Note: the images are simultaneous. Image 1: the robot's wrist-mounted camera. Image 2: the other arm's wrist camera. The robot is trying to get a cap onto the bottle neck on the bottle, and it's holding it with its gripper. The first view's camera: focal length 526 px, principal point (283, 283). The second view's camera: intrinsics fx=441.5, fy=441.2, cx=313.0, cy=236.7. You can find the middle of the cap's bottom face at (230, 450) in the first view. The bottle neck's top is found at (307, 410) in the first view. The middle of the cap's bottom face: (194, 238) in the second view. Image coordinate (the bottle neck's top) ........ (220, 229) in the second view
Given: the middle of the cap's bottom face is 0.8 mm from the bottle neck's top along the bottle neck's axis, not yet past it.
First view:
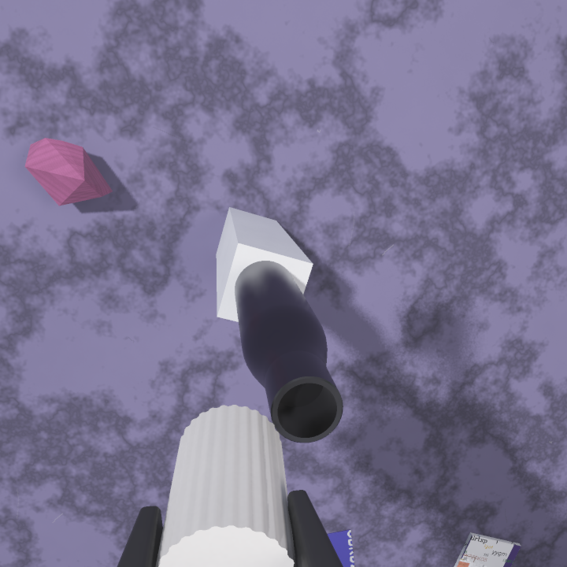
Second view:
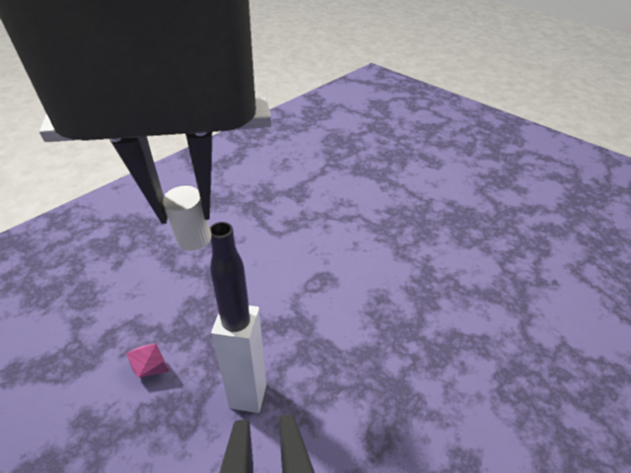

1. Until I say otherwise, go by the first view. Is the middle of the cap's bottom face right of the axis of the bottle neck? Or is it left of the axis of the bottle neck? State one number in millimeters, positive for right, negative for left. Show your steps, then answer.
Leading end at (230, 450), bottle neck at (307, 410)
Gap along the axis ≈ 0.8 mm
Pushed straight on, it lands at (230, 447)
Its miss has a component of 82.4 px left
Scale that way ≈ 5.23 px/mm
Offset = 82.4 / 5.23 = 15.8 mm
Answer: -15.8

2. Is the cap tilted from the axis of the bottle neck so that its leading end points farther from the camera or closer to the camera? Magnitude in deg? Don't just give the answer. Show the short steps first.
If it were straight, the cap would be seen about 32° from end-on
It's seen about 35° from end-on
Its tail end leans 35 - 32 = 3° farther from the camera, so its leading end points closer to the camera
Answer: 3 deg closer

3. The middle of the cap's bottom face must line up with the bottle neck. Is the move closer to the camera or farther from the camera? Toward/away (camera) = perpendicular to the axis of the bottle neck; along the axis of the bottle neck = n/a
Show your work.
The first view: leading end at (230, 450), bottle neck at (307, 410)
The second view: leading end at (194, 238), bottle neck at (220, 229)
Let g be the gap along the axis, d the offset away from the first view's camera, and s the offset to the right in the first view
s ≈ -15.7 mm
In the first view it looks 2.0 mm out along the axis: 0.49 g + 0.86 d + 0.13 s = 2.0
In the second view it looks -2.8 mm out along the axis: 0.75 g - 0.67 d + 0.03 s = -2.8
Solving: g = 0.7 mm, d = 4.3 mm
Answer: closer

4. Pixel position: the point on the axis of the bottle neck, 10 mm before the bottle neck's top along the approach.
(317, 438)

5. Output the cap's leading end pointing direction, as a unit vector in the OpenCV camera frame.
[-0.07, -0.29, 0.95]

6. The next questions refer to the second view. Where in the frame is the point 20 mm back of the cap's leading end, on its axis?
(186, 212)

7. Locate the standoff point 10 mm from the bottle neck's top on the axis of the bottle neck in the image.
(218, 216)

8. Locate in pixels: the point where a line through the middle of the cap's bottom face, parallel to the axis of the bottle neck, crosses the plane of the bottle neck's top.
(194, 239)
